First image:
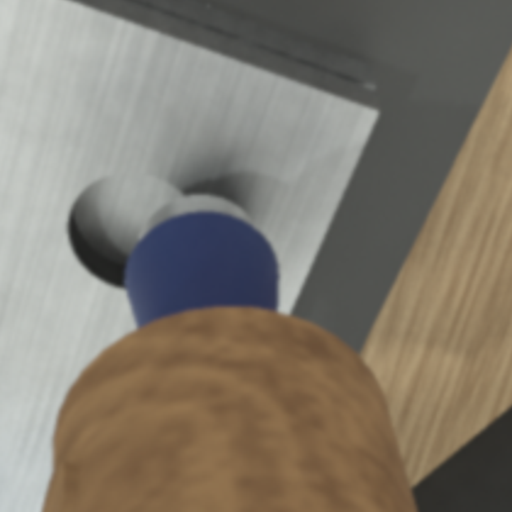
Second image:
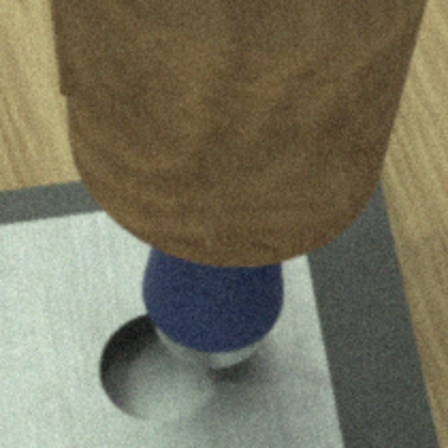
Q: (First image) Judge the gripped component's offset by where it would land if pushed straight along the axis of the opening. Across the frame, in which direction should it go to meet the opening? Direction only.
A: left
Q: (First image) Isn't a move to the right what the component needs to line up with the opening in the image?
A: No
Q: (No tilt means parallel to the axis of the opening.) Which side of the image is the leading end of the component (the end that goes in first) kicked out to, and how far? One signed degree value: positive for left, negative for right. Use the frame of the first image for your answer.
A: 6°
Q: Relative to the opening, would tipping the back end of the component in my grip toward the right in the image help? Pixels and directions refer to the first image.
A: No
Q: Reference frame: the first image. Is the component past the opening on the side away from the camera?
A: No
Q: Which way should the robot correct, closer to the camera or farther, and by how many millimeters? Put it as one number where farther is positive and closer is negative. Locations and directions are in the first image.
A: +2.1 mm
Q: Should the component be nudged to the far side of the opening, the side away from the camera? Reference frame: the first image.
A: Yes
